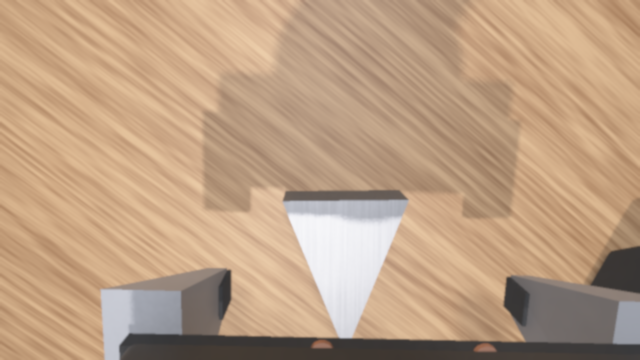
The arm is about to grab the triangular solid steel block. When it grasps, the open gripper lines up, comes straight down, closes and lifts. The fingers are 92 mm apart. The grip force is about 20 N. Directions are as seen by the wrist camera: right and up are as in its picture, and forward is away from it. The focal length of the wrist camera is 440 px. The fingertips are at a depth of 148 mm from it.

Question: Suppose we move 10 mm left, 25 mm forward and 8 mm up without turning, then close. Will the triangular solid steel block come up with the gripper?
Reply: No.
